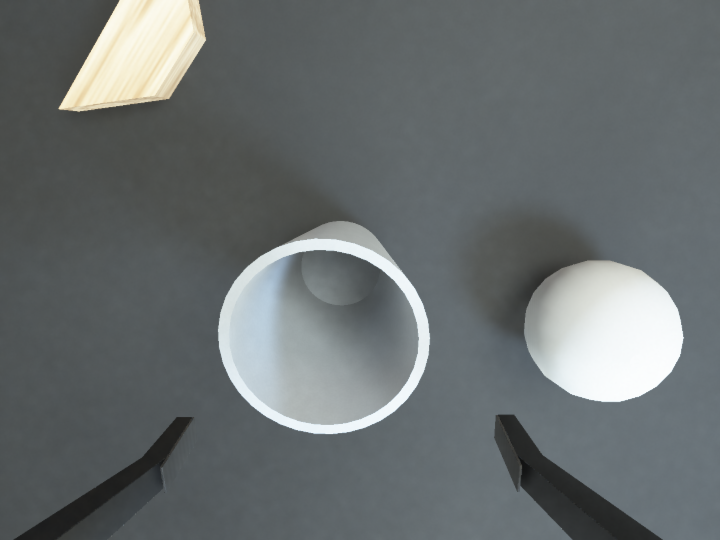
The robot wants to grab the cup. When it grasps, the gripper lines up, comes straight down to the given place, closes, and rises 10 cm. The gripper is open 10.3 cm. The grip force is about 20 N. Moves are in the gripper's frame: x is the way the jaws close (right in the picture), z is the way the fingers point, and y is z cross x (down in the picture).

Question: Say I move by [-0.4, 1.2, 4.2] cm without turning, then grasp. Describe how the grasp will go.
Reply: The fingers miss it, and close on air.

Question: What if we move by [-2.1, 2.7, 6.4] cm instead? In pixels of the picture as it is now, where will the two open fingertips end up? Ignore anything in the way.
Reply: [208, 398] and [414, 396]

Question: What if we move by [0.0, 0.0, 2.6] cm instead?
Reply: [219, 389] and [477, 387]
